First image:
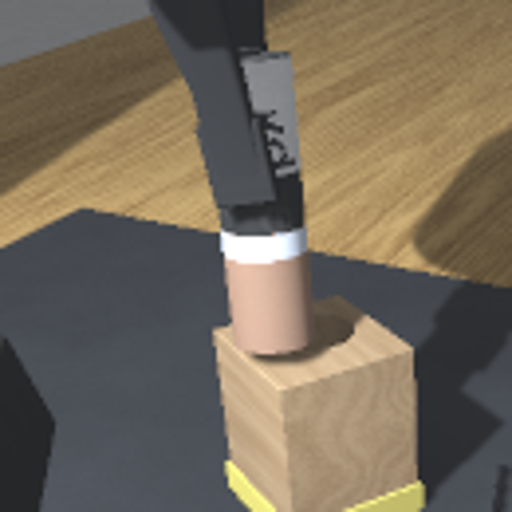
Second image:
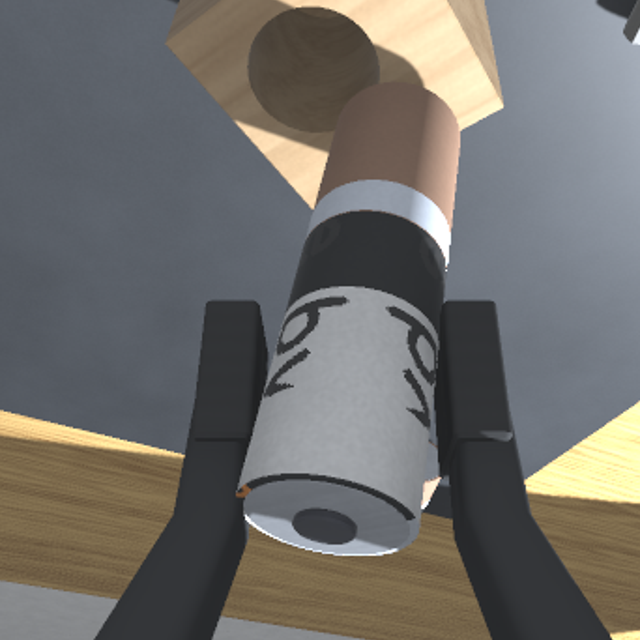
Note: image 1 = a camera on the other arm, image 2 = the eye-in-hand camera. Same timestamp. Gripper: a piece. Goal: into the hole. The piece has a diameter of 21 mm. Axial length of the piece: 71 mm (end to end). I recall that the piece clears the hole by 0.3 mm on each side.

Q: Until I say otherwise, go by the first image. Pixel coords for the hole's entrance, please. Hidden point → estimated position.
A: [315, 331]

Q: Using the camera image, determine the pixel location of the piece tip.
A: [275, 341]

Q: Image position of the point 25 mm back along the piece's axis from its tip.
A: [265, 246]

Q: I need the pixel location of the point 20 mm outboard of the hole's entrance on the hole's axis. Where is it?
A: [309, 262]

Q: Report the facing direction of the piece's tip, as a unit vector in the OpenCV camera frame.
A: [0.04, 0.89, 0.45]

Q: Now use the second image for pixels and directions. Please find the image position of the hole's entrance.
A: [313, 74]

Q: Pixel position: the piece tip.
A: [397, 138]

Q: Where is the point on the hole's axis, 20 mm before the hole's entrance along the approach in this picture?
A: [306, 149]

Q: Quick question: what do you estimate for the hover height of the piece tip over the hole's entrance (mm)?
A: 4.4 mm

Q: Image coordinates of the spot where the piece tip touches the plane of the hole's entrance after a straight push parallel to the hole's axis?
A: [397, 123]

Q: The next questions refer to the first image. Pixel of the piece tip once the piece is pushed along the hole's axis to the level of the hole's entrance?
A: [276, 356]

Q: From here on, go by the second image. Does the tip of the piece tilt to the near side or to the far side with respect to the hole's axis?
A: Near side

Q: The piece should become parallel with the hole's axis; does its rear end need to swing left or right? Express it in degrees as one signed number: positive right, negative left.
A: 7.5

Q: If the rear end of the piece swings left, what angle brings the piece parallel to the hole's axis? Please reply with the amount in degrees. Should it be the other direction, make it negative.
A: -7.5

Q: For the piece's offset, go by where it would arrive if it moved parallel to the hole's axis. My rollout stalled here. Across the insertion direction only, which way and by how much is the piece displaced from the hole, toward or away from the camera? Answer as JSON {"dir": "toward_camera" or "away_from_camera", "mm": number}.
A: {"dir": "away_from_camera", "mm": 8.4}

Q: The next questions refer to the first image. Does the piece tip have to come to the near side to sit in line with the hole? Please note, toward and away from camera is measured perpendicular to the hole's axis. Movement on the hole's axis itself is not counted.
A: No

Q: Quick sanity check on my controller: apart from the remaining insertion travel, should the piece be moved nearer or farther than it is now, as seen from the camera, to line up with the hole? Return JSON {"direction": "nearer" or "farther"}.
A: {"direction": "farther"}

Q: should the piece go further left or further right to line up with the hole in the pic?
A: further right

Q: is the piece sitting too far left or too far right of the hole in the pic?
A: too far left
